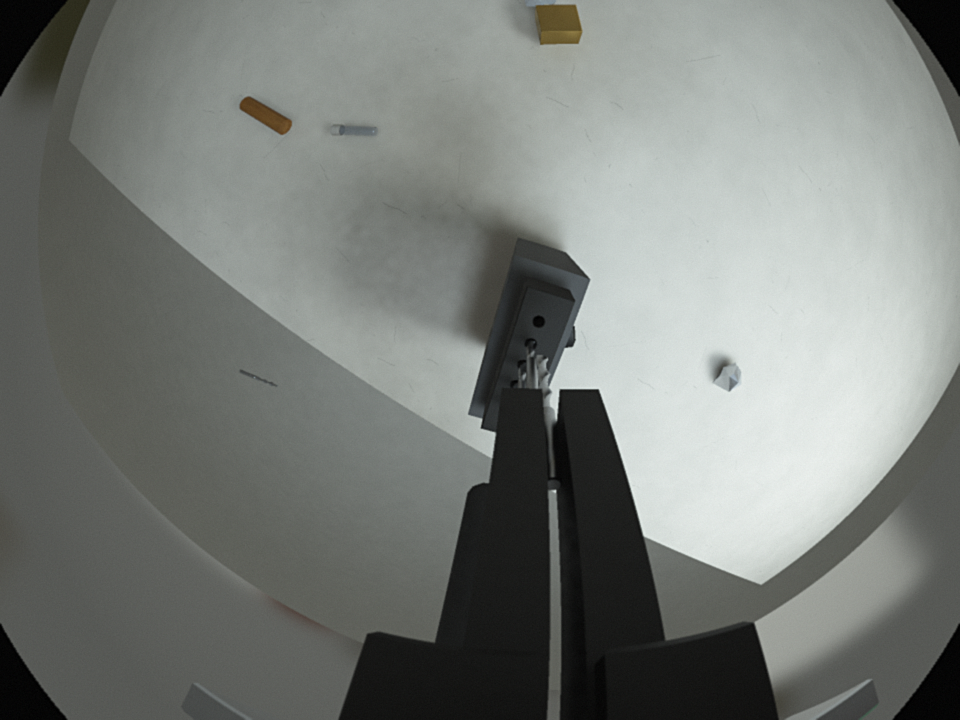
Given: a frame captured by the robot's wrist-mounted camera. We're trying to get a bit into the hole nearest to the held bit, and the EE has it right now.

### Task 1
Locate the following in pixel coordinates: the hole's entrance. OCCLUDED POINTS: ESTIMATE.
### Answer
[538, 321]

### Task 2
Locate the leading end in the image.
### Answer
[542, 357]

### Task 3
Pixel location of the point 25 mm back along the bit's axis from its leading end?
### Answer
[545, 391]

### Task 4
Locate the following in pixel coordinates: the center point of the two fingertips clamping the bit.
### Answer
[548, 422]

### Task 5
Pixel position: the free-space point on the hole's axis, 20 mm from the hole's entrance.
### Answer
[540, 336]

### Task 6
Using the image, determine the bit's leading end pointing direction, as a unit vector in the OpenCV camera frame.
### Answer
[0.11, -0.46, 0.88]

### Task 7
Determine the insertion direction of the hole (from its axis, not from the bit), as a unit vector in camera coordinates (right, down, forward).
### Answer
[0.12, -0.43, 0.89]

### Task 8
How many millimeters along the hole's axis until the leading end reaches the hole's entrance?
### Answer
35.8 mm

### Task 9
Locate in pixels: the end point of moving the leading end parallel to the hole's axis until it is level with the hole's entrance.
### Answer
[538, 327]

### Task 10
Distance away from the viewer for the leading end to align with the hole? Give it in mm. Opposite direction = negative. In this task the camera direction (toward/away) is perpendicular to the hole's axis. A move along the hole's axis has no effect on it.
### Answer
-2.8

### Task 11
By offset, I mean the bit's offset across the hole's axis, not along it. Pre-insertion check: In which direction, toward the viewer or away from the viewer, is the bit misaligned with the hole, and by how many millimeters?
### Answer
Away from the viewer, 2.8 mm

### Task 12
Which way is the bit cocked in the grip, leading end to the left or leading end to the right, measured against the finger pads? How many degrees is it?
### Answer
0°

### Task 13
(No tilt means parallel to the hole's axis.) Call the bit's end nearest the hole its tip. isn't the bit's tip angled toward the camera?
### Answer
yes
